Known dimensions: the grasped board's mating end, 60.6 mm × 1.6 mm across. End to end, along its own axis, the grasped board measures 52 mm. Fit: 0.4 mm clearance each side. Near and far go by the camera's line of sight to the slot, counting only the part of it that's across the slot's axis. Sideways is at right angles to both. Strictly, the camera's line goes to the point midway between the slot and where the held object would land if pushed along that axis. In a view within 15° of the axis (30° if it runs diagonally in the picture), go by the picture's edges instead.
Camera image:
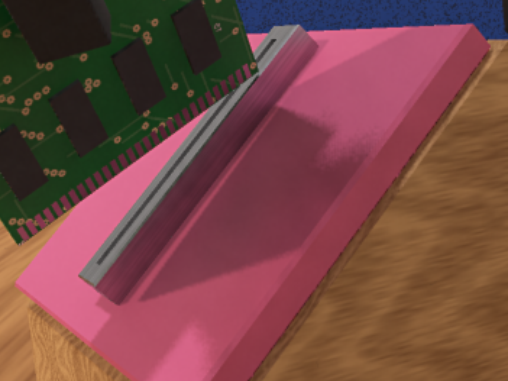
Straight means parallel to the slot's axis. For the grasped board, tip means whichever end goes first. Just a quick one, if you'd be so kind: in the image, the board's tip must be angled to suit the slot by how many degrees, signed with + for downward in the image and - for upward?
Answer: -17.3°
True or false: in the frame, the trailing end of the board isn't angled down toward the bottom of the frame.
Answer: True
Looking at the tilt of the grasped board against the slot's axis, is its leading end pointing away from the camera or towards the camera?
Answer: away
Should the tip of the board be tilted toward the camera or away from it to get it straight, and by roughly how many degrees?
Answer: Toward the camera, 23.6°
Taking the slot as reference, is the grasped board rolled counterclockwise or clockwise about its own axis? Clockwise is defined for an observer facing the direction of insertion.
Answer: clockwise
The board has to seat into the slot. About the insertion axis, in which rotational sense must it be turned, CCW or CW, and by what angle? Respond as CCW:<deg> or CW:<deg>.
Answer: CCW:5.8
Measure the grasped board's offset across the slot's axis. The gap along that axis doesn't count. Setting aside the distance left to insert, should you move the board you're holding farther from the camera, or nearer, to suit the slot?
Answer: Farther
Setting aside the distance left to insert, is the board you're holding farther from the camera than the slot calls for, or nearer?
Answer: Nearer
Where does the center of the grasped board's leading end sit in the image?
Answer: (142, 154)
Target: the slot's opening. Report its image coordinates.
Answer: (188, 148)
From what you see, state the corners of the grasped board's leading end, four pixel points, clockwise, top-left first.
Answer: (20, 239), (251, 71), (255, 74), (23, 244)
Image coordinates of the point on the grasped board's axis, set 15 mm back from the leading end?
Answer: (115, 100)
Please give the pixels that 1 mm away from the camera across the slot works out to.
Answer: 1.7
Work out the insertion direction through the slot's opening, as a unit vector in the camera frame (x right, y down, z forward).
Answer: [0.66, 0.61, 0.45]
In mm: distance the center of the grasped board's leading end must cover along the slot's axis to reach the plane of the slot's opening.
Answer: 8.7 mm
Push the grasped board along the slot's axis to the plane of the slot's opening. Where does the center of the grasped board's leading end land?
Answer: (172, 181)
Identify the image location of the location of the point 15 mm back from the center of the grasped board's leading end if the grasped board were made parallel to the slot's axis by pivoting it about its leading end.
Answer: (87, 105)
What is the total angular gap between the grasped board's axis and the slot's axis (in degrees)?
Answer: 29.0
